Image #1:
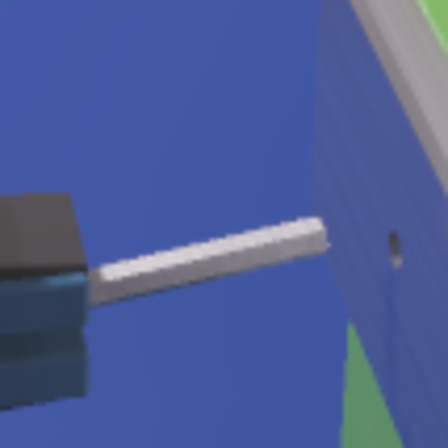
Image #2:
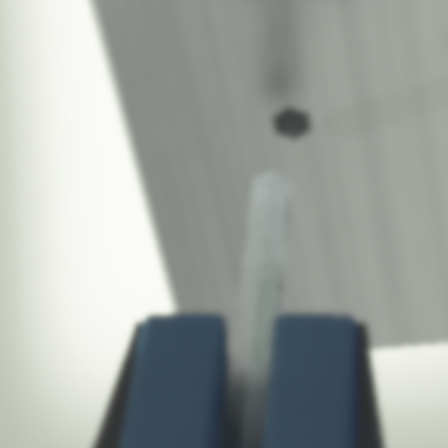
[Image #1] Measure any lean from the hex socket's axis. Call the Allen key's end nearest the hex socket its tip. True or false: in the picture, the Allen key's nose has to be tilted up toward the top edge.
False
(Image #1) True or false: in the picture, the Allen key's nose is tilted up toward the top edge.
True
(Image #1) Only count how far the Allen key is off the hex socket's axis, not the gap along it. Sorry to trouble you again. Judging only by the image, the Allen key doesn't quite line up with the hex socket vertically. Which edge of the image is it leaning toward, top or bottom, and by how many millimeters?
Top, 2.8 mm
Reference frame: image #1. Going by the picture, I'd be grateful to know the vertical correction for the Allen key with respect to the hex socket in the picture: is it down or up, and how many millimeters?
Down, 2.8 mm
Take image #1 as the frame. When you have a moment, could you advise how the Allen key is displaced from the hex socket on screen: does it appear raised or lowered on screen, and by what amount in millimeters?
Raised, 2.8 mm
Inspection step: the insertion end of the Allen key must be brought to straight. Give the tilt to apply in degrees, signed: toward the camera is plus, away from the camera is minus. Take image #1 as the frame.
5.9°
